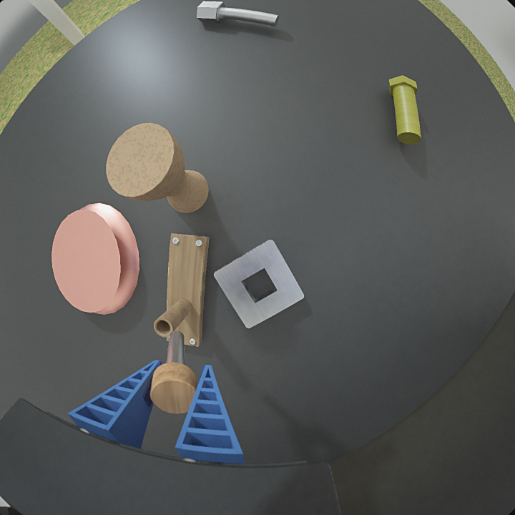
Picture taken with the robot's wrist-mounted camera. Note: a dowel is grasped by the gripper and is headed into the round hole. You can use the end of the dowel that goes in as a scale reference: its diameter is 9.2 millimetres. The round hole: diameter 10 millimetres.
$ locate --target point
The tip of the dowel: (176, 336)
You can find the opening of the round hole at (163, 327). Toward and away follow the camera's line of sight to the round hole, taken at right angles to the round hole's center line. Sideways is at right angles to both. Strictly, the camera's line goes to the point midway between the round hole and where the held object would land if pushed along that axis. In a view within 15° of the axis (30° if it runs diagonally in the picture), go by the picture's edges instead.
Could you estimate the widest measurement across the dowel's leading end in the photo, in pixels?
12 px
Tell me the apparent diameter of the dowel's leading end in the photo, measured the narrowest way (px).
10 px
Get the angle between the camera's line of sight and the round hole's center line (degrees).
33°
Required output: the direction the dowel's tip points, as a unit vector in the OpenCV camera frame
[-0.29, -0.12, 0.95]
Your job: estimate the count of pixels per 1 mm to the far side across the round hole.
1.2
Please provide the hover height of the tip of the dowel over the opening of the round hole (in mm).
5.8 mm
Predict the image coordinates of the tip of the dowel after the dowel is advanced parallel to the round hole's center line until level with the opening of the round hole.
(179, 332)
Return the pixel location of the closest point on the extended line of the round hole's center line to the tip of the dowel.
(159, 331)
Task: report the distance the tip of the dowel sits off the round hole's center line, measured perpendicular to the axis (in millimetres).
11.8 mm
